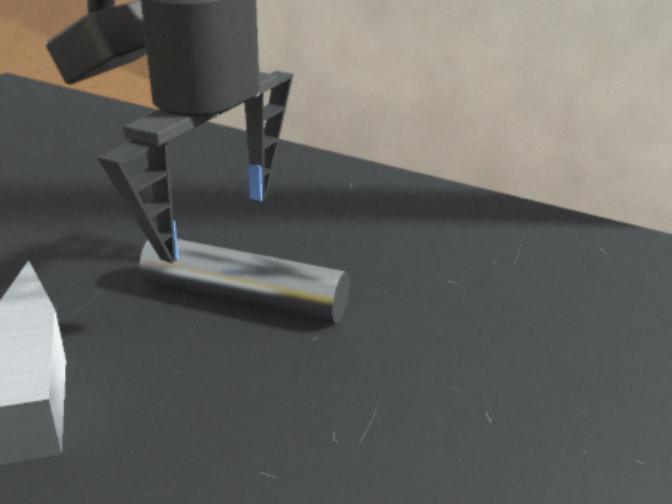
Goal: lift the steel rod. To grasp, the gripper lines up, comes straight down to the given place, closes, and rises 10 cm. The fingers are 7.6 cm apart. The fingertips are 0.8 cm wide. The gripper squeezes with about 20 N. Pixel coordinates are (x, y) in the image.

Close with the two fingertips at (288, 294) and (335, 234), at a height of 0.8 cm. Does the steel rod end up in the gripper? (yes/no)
no
